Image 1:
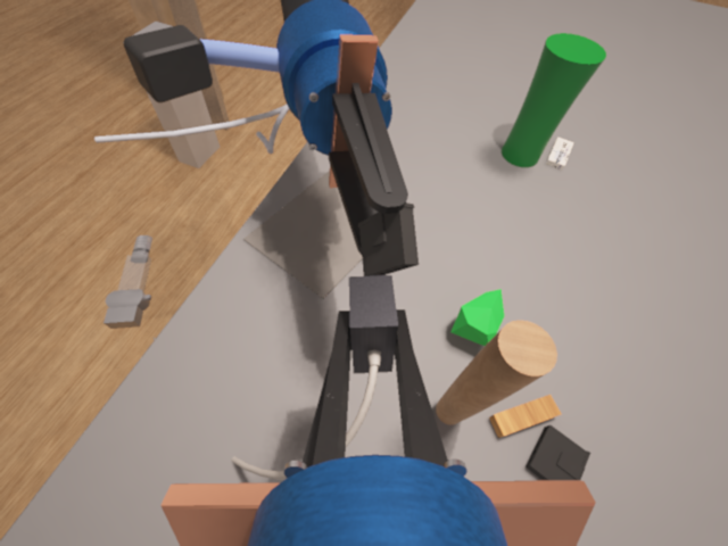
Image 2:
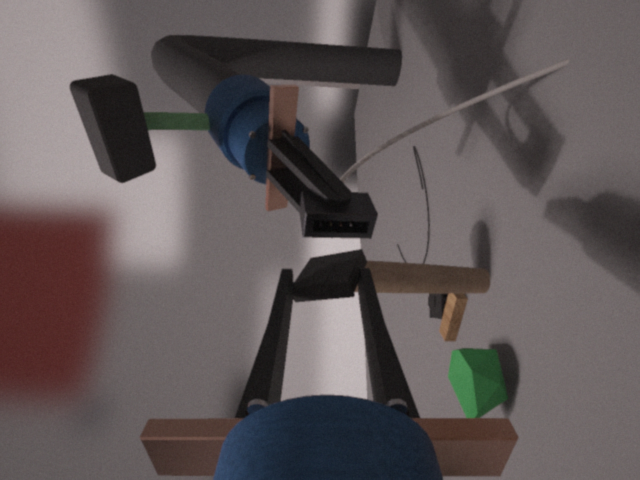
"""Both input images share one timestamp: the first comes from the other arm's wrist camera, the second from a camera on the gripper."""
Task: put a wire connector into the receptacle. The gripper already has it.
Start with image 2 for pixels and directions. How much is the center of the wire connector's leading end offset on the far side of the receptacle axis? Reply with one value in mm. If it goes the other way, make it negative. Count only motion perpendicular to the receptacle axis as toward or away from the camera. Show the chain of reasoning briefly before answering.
Image 2: leading end at (338, 259), receptacle at (341, 226)
Image 1: leading end at (389, 271), receptacle at (370, 304)
Let g be the gap along the axis, d the offset away from image 2's camera, and s the offset to the right in image 2
s ≈ -6.6 mm
In image 2 it looks 16.9 mm out along the axis: 0.62 g + 0.78 d + 0.02 s = 16.9
In image 1 it looks 15.2 mm out along the axis: 0.83 g - 0.22 d - 0.51 s = 15.2
Solving: g = 16.6 mm, d = 8.7 mm
Answer: 8.7
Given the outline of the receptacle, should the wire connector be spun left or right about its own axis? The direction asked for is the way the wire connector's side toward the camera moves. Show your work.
Across its leading end, its midline runs from (335, 253) to (340, 265)
Matched to the receptacle, that would run from (339, 253) to (336, 264)
So it's rolled about 33° left
Answer: Right
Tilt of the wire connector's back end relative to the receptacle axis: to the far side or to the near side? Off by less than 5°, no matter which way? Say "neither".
Near side
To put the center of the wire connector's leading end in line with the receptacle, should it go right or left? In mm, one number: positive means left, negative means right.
-6.6
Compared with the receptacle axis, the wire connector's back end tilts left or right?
Left
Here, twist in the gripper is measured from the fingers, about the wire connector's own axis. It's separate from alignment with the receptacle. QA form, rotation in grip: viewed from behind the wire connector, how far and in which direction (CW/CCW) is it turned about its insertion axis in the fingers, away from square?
24° CCW
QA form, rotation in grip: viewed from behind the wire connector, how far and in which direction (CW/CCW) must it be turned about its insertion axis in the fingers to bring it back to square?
24° CW
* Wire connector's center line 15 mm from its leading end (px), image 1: (386, 242)
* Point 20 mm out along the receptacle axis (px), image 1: (367, 271)
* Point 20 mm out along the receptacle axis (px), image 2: (348, 249)
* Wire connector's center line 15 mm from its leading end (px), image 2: (329, 275)
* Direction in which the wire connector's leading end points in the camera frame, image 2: [0.36, -0.52, 0.77]
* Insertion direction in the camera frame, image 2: [-0.12, -0.63, 0.77]
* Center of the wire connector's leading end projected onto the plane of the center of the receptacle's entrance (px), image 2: (333, 240)
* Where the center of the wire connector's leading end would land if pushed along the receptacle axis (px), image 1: (392, 299)
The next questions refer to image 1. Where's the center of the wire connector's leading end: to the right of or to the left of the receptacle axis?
Right
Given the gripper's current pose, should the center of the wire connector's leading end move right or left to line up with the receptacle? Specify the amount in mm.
10.7 mm left
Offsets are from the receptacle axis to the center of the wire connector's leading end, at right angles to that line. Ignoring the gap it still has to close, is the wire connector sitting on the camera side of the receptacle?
Yes
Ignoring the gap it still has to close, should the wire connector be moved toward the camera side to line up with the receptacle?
No
